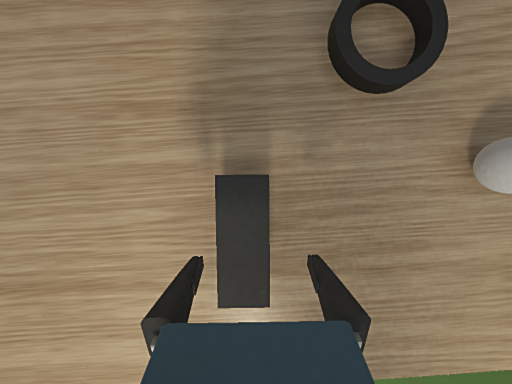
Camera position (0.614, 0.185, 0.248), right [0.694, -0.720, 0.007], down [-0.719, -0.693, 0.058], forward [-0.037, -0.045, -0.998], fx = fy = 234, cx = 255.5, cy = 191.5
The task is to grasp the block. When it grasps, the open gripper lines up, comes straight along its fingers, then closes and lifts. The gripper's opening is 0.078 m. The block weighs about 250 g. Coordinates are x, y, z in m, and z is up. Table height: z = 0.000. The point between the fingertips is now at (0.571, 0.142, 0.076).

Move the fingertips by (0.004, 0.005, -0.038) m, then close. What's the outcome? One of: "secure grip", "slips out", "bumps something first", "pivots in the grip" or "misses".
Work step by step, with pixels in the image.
Open fingertips: (211, 239) and (296, 238)
Their height above the table: 0.038 m
Way in: clear.
The fingers overlap it by 0.021 m from their tips.
Width at the pads: 0.044 m
Once gripped, the pads press on it head-on.
Weight: about 250 g
Center of mass: (244, 234)
The pads can hold that.
Answer: secure grip

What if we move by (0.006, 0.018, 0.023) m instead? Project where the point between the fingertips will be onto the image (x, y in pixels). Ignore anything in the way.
(241, 246)

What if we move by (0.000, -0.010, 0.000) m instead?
(265, 269)
